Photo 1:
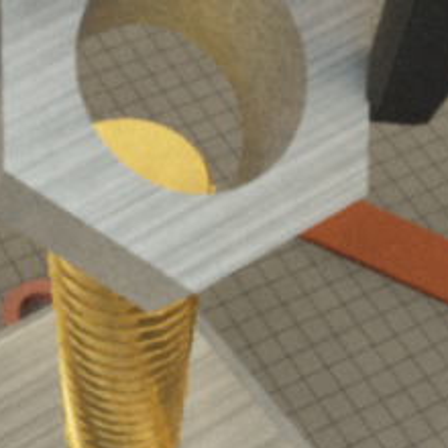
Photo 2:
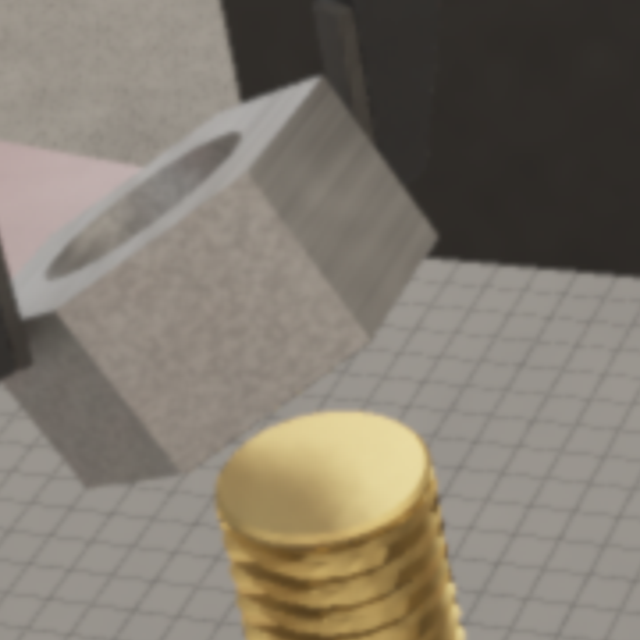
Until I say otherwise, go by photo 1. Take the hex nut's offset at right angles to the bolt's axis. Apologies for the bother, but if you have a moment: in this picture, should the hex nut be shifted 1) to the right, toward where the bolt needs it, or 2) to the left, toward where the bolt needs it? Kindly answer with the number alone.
2

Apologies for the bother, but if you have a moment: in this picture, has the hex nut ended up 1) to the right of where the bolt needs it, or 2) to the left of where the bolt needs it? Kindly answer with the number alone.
1

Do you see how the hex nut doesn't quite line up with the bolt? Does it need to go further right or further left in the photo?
It needs to go further left.

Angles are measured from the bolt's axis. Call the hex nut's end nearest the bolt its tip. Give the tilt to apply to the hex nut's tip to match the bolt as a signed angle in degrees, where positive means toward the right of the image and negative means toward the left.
+13°

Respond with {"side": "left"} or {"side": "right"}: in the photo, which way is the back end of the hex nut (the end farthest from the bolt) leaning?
{"side": "right"}

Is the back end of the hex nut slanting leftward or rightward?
It slants rightward.

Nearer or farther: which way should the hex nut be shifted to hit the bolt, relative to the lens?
Farther

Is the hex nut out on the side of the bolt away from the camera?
No

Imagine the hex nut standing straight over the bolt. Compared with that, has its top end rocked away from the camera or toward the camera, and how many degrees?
Toward the camera, 28 degrees.

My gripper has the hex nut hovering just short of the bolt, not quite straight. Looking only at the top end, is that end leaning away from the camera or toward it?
Toward the camera.
